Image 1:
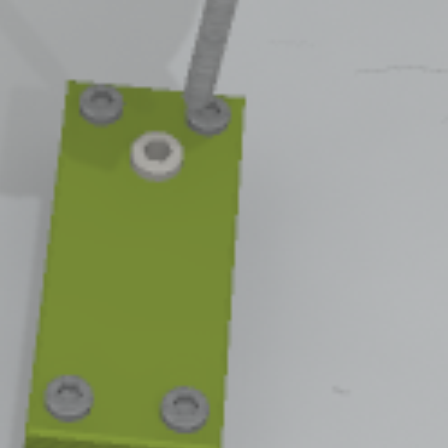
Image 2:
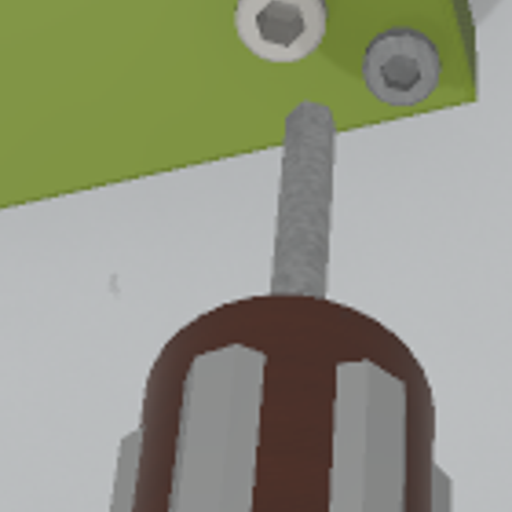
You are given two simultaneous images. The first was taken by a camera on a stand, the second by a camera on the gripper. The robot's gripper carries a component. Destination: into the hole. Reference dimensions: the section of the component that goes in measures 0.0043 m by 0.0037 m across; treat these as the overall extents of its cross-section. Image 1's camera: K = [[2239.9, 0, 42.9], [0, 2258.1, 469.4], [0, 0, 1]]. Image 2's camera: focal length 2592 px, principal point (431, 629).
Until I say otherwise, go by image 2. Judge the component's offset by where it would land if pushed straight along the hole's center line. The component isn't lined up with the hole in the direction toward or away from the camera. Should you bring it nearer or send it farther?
Nearer

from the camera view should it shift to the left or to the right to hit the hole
to the left

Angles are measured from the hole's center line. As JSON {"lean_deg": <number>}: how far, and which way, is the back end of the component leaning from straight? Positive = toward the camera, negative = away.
{"lean_deg": -4}
